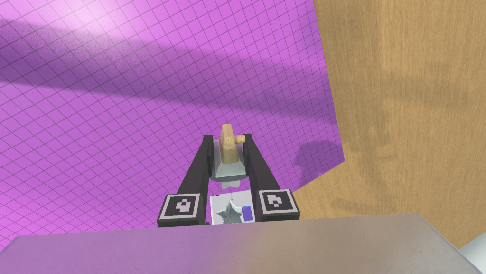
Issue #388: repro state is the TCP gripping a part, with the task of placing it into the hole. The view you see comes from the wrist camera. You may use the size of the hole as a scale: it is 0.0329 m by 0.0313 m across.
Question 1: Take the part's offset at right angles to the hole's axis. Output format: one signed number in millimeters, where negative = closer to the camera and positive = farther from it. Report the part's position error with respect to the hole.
3.4
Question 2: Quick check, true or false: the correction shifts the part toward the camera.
True
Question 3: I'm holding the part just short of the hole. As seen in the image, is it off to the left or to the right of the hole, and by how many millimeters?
To the left, 2.1 mm
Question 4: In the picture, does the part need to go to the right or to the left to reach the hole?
It needs to go to the right.
